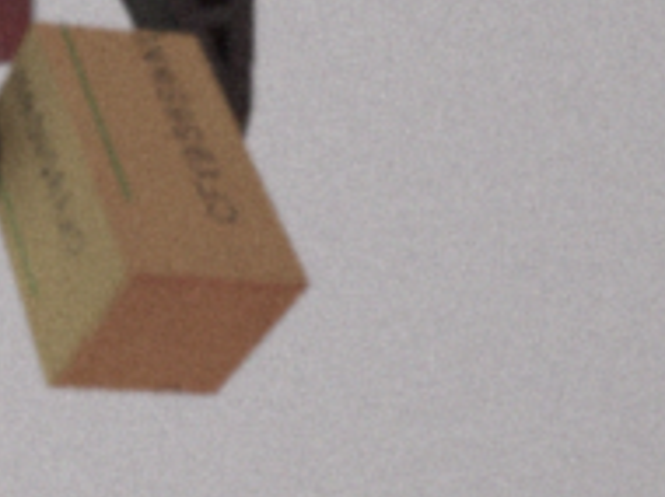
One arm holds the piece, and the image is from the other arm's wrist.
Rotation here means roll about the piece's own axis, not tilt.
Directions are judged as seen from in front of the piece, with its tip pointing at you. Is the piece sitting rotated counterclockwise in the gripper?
no
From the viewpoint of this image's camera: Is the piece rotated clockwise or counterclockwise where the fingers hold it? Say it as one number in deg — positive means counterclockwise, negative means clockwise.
-17.6
